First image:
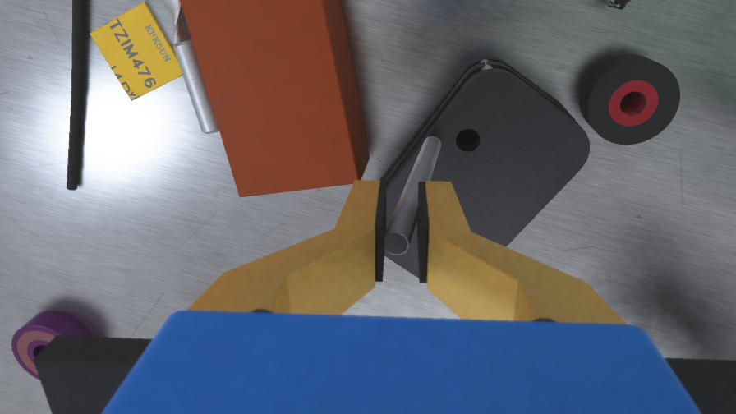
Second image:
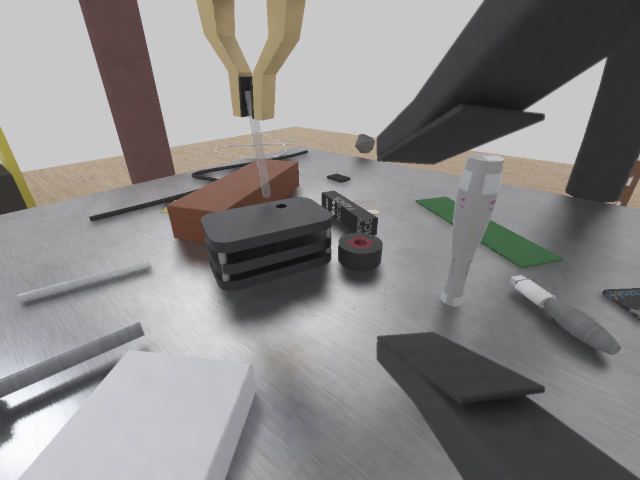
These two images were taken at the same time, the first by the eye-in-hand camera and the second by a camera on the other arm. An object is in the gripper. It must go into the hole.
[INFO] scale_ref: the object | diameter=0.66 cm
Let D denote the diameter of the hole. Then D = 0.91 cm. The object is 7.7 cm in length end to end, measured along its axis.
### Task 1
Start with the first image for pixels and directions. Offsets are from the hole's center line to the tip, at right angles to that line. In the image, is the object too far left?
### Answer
Yes
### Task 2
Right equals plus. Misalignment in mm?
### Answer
-13 mm
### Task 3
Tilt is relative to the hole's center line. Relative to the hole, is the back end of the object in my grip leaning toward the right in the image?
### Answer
No
